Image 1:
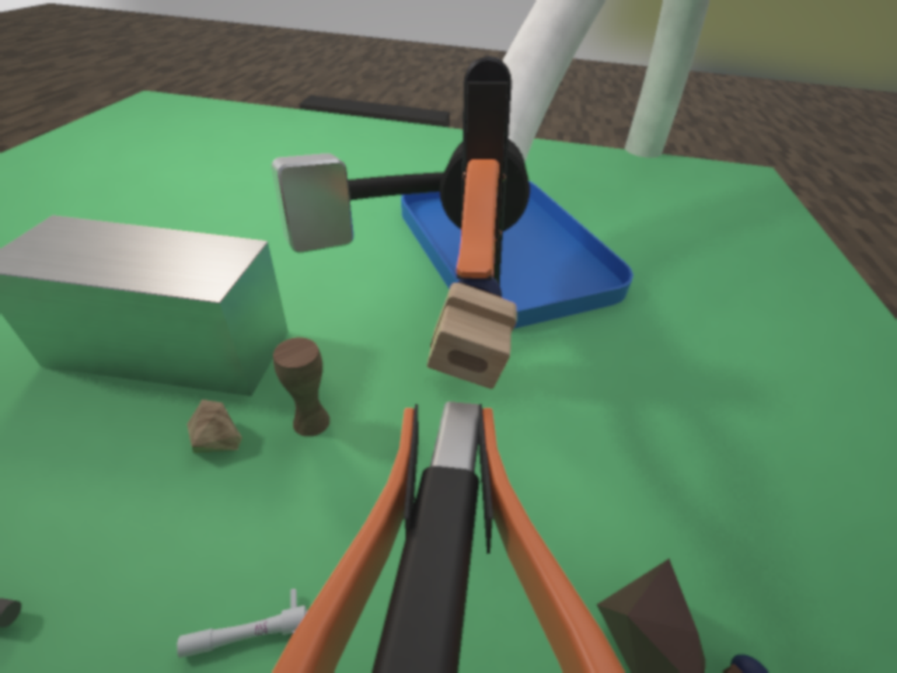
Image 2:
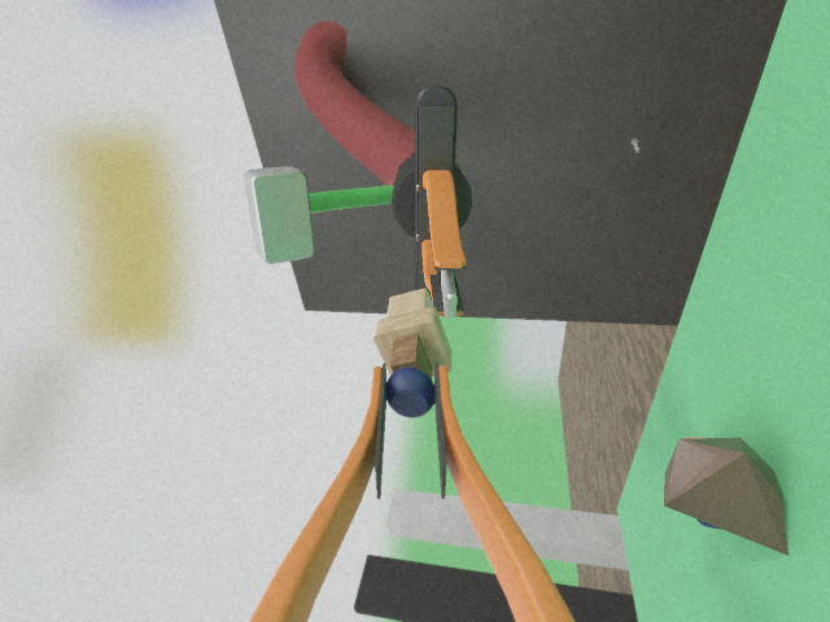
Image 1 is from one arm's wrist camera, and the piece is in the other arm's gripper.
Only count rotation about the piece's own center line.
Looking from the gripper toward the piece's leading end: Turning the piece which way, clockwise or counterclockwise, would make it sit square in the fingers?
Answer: clockwise
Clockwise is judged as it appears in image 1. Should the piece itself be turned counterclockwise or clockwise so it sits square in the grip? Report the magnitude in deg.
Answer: 18° counterclockwise
